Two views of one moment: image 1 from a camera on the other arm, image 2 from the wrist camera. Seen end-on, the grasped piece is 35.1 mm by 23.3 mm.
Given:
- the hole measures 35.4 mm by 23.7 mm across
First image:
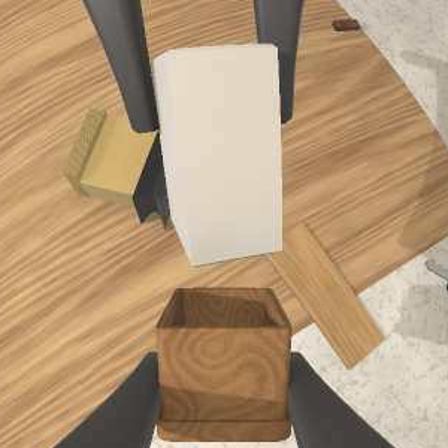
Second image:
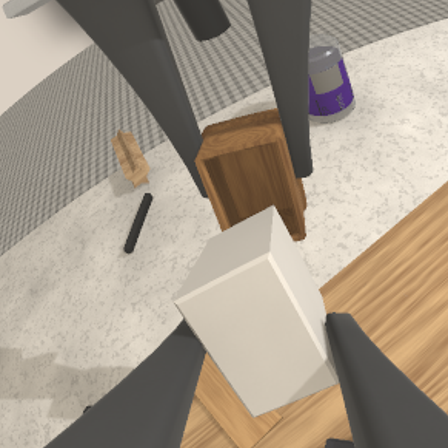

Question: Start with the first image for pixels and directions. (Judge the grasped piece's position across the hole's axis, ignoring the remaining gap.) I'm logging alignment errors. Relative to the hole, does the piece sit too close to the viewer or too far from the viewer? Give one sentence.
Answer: It sits too far from the viewer.
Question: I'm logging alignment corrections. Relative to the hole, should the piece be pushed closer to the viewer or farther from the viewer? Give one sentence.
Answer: It should be pushed closer to the viewer.
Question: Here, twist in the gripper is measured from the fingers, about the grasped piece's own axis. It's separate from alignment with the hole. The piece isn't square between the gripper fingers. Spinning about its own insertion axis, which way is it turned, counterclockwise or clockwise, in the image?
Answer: counterclockwise
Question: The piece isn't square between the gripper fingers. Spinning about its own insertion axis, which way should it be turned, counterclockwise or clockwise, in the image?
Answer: clockwise
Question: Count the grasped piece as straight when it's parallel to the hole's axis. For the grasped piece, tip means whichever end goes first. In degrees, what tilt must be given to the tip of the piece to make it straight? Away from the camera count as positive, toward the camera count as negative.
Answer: -18.8°
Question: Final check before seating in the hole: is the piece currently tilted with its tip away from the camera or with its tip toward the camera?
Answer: It is tilted with its tip 18.8° away from the camera.
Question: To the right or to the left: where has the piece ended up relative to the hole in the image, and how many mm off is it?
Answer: To the left, 1 mm
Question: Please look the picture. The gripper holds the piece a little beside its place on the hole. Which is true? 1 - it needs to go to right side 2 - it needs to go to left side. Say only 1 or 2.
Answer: 1
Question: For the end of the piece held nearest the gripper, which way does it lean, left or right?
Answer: left
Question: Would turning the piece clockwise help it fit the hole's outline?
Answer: Yes.
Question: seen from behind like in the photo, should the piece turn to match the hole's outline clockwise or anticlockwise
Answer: clockwise
